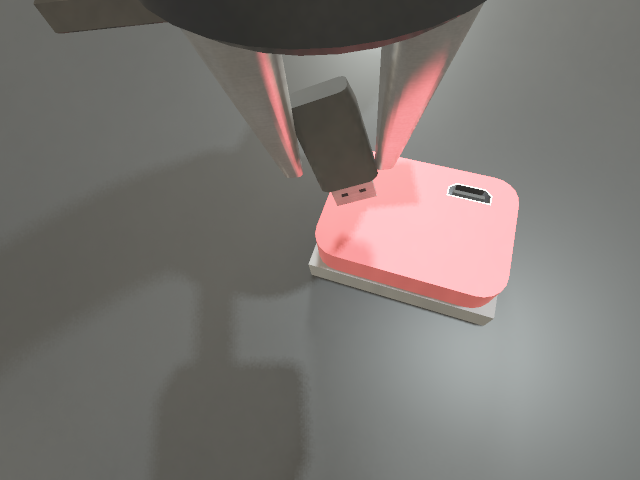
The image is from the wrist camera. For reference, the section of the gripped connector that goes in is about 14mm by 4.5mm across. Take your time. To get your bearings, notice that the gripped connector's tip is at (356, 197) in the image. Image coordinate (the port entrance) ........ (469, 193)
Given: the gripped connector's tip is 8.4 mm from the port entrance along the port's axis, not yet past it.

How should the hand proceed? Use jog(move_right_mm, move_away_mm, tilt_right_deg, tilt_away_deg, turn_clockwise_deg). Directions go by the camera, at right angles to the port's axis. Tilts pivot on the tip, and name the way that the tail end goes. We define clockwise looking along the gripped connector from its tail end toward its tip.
jog(37.5, 18.0, 19, -10, 22)
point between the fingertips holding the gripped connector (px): (338, 167)
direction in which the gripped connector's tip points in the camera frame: [0.33, 0.63, 0.70]
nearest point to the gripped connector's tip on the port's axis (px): (476, 179)
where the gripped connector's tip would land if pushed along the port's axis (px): (356, 209)
